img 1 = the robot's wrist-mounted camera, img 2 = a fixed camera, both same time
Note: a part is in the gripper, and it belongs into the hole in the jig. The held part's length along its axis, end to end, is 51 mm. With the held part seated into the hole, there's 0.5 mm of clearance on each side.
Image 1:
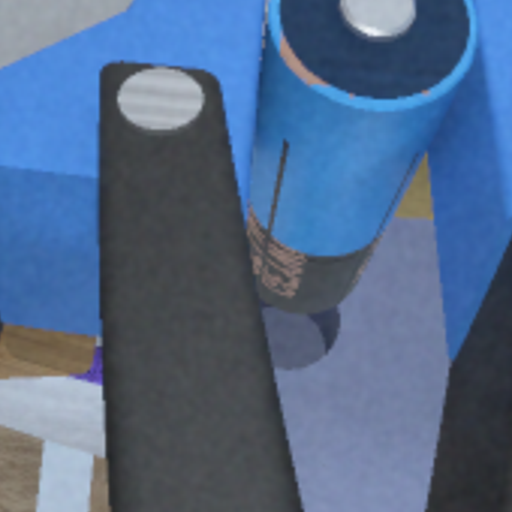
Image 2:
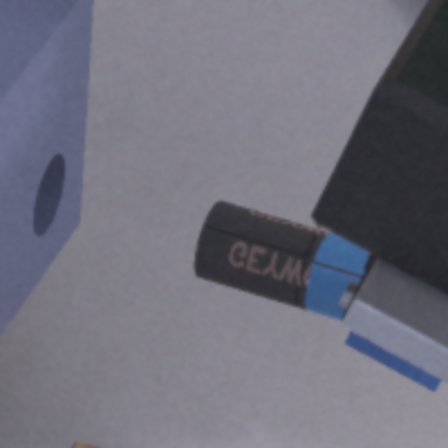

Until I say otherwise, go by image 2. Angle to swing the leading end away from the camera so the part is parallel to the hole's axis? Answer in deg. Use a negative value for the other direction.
0
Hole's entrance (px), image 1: (287, 318)
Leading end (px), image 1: (301, 255)
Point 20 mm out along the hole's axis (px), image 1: (297, 282)
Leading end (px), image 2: (207, 238)
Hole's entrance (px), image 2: (49, 195)
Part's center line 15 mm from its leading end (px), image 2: (286, 262)
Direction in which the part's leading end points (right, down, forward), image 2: [-0.93, -0.29, 0.23]
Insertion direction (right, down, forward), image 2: [-0.94, -0.27, 0.22]
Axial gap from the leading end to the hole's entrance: 30.1 mm
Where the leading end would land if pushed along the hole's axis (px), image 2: (49, 195)
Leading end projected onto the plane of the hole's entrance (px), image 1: (285, 317)
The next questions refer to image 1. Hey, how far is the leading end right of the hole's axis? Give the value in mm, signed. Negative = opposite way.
-0.3
